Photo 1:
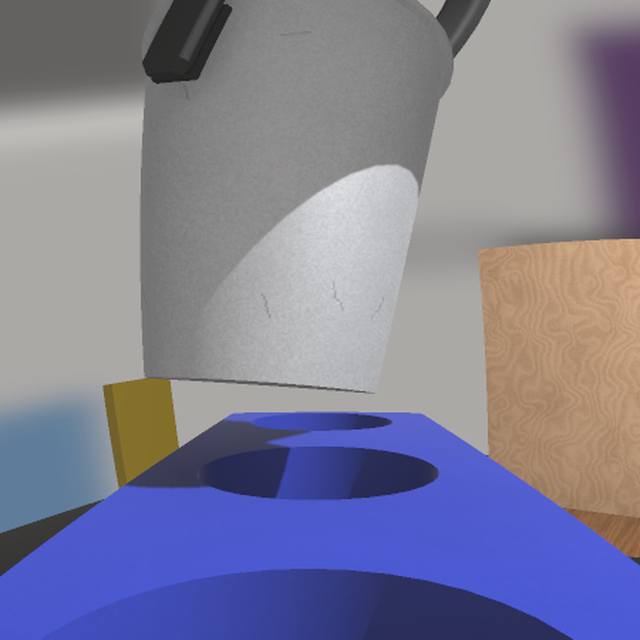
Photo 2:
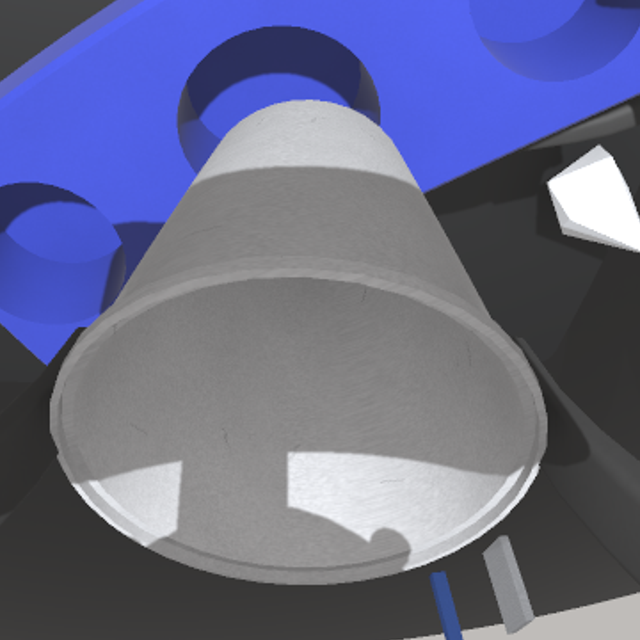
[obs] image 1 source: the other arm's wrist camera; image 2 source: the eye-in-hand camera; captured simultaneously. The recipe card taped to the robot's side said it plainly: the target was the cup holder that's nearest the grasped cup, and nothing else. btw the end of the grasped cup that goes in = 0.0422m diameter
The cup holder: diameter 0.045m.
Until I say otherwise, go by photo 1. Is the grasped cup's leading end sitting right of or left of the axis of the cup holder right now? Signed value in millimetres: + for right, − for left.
-10.4
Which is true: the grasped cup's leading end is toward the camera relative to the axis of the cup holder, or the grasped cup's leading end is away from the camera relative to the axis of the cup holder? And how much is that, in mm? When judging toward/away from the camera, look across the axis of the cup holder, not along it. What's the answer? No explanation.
Away, 0.9 mm
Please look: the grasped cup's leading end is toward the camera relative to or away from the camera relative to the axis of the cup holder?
Away
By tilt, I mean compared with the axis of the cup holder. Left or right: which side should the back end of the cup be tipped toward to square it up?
Left
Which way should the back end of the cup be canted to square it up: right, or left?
It should be canted left.
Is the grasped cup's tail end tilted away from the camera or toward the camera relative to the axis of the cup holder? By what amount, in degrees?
Away, 4°
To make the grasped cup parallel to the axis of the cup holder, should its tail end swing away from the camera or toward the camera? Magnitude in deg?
Toward, 4°
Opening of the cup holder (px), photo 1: (317, 467)
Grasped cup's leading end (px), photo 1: (260, 383)
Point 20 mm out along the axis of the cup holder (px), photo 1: (317, 359)
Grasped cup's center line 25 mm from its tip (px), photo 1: (272, 251)
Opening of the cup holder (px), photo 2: (279, 123)
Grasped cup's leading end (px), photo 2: (306, 195)
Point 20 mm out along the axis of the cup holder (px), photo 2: (284, 166)
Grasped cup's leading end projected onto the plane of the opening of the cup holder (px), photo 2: (300, 159)
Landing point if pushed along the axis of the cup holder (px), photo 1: (262, 467)
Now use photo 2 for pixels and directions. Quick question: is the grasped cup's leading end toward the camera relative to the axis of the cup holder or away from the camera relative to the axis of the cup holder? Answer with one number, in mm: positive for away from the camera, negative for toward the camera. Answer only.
+9.8
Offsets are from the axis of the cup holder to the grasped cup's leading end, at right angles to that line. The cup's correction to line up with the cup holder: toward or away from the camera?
Toward
